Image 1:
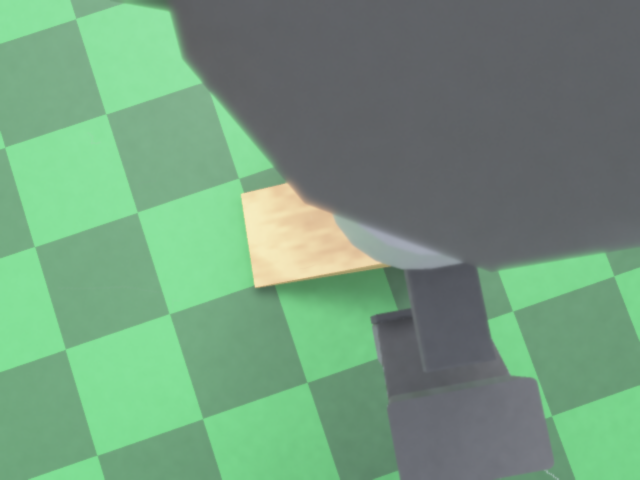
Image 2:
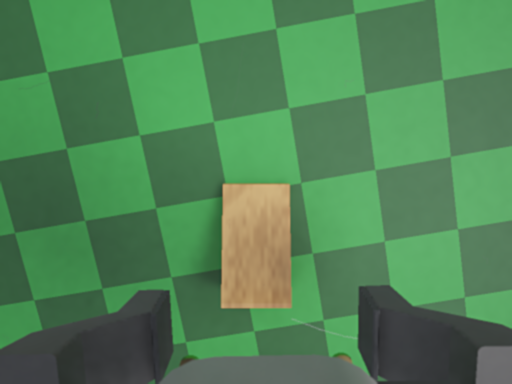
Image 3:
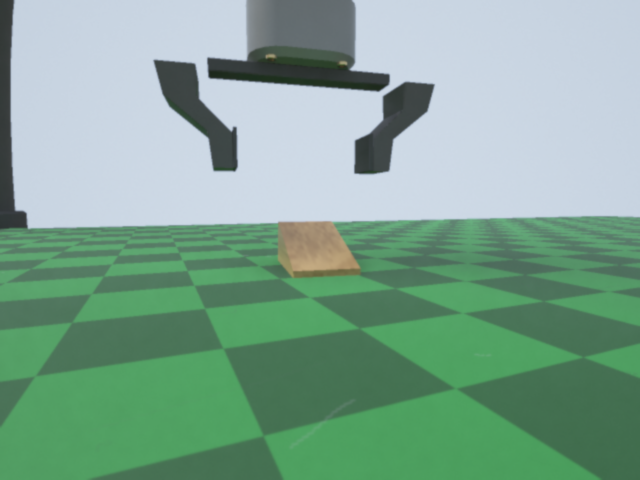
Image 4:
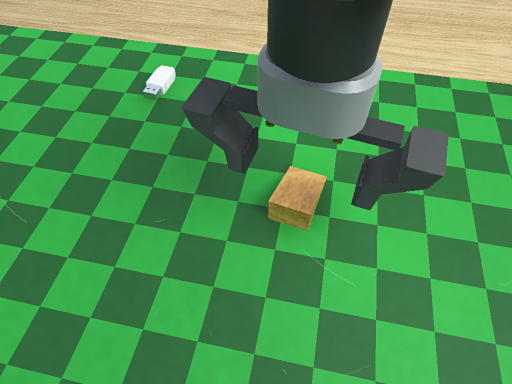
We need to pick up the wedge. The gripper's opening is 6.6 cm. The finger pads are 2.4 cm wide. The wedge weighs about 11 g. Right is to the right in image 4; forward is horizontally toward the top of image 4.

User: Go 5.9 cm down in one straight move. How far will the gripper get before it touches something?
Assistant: About 4.9 cm
